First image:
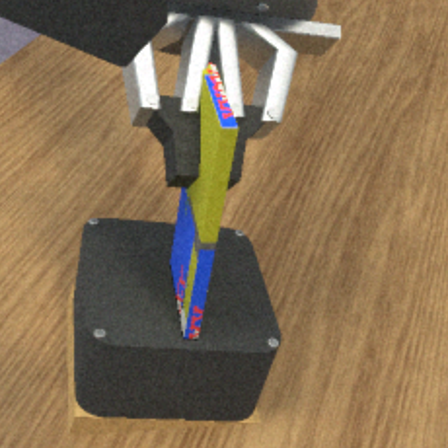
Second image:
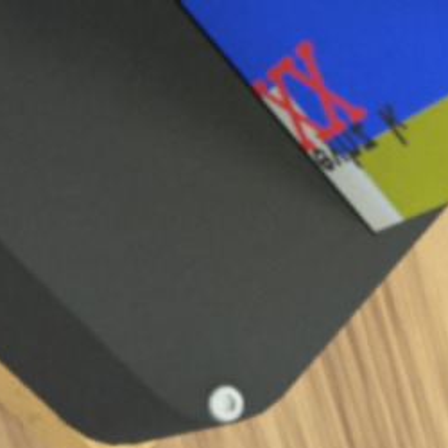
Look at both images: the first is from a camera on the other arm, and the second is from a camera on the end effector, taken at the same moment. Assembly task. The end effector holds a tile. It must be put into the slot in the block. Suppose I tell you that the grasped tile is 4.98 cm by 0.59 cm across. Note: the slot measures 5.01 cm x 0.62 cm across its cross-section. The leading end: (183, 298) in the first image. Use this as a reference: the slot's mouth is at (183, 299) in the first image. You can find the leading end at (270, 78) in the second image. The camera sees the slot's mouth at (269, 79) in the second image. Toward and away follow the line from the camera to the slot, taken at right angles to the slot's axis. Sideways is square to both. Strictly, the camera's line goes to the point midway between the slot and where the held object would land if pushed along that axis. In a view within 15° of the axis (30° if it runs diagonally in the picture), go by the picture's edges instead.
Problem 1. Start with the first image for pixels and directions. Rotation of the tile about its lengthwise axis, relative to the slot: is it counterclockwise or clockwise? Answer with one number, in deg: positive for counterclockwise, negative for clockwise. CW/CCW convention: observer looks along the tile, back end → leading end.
0
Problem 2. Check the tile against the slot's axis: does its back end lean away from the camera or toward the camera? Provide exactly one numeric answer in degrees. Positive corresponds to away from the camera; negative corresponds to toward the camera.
-1
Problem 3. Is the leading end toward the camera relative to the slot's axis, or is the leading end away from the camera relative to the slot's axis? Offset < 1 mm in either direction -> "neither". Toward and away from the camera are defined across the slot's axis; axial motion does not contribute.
neither
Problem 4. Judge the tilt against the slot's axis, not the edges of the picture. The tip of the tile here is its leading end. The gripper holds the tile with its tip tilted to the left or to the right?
The tip is tilted to the right.
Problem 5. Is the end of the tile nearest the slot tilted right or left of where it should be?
right
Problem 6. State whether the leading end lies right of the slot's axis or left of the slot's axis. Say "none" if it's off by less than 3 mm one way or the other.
none
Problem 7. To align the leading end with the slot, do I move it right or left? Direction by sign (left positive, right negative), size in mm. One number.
0.0
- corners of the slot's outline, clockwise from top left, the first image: (169, 262), (182, 263), (197, 339), (183, 339)
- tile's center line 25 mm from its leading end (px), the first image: (190, 254)
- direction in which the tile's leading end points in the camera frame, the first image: [-0.10, 0.77, 0.63]
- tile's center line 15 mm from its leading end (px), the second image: (315, 42)
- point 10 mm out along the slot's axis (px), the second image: (300, 52)
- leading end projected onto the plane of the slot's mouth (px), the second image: (269, 80)
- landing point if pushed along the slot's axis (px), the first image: (183, 299)
